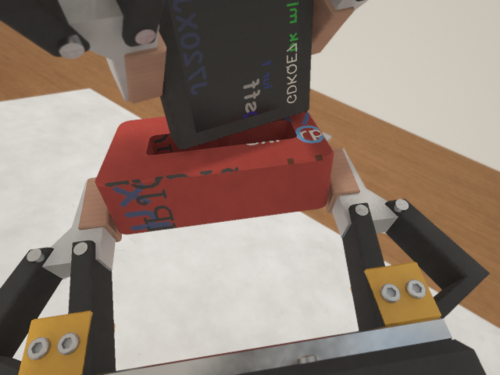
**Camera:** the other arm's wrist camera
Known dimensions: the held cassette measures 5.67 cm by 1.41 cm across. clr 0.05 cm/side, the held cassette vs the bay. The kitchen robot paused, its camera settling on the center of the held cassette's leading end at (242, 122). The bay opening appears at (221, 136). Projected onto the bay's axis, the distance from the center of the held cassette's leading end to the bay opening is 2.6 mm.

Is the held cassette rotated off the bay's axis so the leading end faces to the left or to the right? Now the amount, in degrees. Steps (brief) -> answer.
Leading end at (242, 122)
30 mm back along its center line: (234, 42)
If it were straight, that would be at (236, 42)
The difference has a component of 2.3 px to the left
At about 2.93 px/mm, that's 2.3 / 2.93 = 0.8 mm
Its back end leans asin(0.8 / 30) = 2° that way, so its leading end points to the right
So: Right, 2°
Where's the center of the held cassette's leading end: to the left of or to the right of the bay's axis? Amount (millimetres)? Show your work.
Leading end at (242, 122), bay at (221, 136)
Gap along the axis ≈ 2.6 mm
Pushed straight in, it lands at (243, 128)
Its miss has a component of 22.0 px to the right
Scale that way ≈ 2.5 px/mm
Offset = 22.0 / 2.5 = 8.8 mm
So: Right, 8.8 mm
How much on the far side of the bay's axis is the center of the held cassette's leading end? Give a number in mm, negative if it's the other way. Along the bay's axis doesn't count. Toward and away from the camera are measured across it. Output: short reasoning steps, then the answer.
Leading end at (242, 122), bay at (221, 136)
Gap along the axis ≈ 2.6 mm
Pushed straight in, it lands at (243, 128)
Its miss has a component of 6.3 px further from the camera
Scale that way ≈ 1.23 px/mm
Offset = 6.3 / 1.23 = 5.1 mm
So: 5.1
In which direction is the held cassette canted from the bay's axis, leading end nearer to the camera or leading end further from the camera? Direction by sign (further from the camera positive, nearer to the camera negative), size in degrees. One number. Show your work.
Leading end at (242, 122)
30 mm back along its center line: (234, 42)
If it were straight, that would be at (236, 42)
The difference has a component of 0.8 px further from the camera
At about 0.78 px/mm, that's 0.8 / 0.78 = 1.0 mm
Its back end leans asin(1.0 / 30) = 2° that way, so its leading end points nearer to the camera
So: -2
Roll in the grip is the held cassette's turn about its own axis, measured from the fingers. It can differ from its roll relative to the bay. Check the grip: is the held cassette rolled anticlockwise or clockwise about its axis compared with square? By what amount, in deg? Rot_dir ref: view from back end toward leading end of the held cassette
Clockwise, 5°
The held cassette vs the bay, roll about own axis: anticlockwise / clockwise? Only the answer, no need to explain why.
Anticlockwise
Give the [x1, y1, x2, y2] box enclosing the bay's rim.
[145, 119, 298, 155]
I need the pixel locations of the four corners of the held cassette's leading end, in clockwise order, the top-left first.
(169, 135), (292, 99), (311, 110), (180, 151)
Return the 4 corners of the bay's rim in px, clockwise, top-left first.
(150, 135), (289, 119), (298, 137), (145, 155)
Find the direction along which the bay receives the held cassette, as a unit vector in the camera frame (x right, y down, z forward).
[0.06, 0.77, 0.63]
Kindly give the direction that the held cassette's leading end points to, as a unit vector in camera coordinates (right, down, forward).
[0.08, 0.79, 0.61]
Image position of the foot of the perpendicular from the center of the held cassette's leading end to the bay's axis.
(221, 130)
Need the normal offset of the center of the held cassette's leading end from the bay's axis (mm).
10.2 mm
